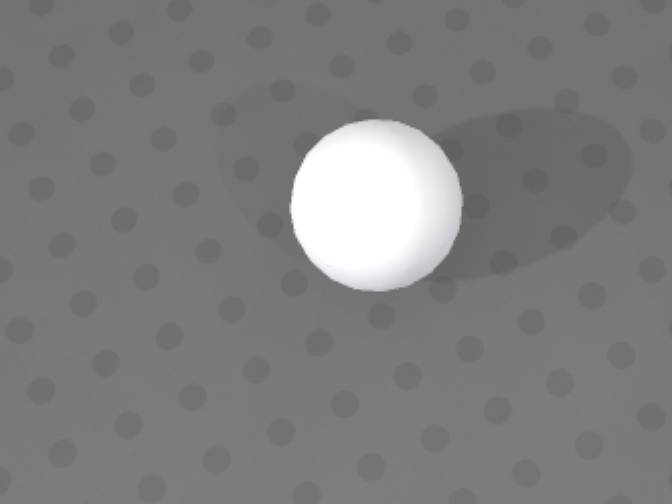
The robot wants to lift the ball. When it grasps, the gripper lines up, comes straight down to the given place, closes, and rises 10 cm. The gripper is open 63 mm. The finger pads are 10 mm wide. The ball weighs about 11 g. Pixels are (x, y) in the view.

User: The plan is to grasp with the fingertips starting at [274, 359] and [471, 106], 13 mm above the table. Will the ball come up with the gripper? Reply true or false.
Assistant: true
